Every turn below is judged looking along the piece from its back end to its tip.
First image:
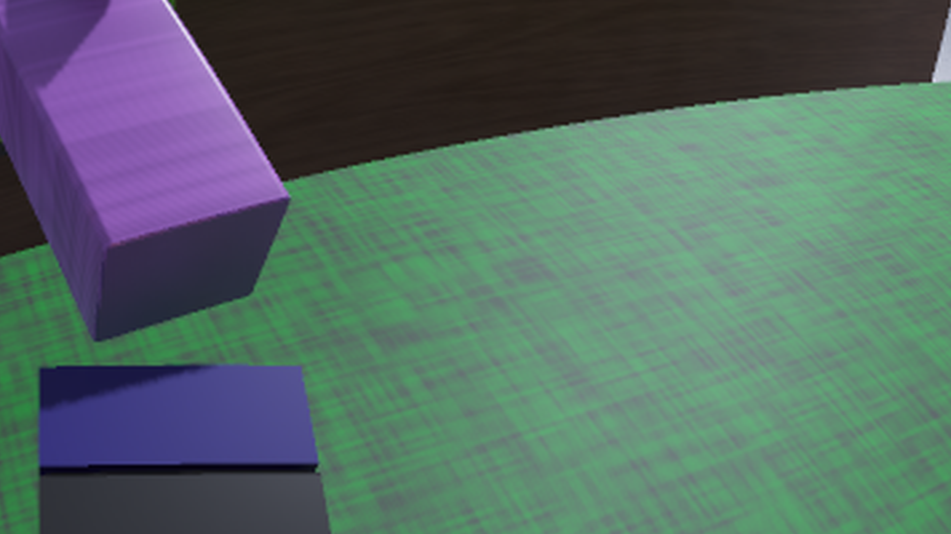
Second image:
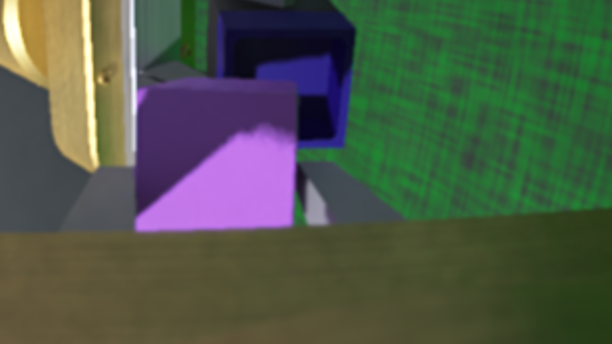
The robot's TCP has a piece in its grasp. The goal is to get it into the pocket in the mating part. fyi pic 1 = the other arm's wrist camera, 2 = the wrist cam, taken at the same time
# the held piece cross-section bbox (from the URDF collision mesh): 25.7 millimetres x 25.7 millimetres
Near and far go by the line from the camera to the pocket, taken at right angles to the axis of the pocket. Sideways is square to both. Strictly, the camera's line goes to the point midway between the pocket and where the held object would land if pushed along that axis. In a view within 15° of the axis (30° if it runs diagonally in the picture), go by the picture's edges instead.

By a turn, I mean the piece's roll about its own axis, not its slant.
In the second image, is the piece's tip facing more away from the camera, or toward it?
away
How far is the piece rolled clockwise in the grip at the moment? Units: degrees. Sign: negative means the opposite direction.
+2
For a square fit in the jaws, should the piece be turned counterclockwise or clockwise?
counterclockwise
